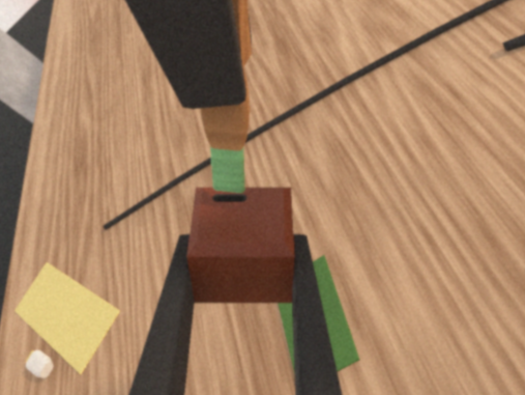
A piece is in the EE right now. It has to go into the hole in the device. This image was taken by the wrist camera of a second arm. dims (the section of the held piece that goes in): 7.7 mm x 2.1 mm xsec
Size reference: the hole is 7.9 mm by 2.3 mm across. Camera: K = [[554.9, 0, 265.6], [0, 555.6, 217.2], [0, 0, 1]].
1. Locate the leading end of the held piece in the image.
[229, 189]
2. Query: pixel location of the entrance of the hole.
[229, 197]
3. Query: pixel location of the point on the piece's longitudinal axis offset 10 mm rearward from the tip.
[227, 152]
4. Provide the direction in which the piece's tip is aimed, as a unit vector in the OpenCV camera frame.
[0.00, 0.80, 0.60]
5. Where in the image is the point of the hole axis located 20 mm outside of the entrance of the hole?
[225, 132]
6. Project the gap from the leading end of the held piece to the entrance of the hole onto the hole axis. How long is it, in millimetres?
5.2 mm
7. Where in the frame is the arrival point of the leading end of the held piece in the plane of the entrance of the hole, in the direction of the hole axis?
[230, 204]
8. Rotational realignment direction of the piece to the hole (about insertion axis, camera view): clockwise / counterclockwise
counterclockwise
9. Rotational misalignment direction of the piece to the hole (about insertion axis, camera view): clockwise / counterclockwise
clockwise
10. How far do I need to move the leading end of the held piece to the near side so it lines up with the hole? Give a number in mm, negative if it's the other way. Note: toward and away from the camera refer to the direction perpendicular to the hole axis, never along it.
-2.4
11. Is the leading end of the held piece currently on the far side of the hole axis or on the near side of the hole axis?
Near side
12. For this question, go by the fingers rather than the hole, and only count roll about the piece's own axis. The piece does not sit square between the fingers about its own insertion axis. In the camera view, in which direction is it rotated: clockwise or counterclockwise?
Clockwise
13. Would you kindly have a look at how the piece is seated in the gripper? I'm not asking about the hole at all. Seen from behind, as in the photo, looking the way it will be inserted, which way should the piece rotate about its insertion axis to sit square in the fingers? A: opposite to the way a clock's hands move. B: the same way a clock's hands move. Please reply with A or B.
A
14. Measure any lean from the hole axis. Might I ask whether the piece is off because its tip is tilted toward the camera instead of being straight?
Yes
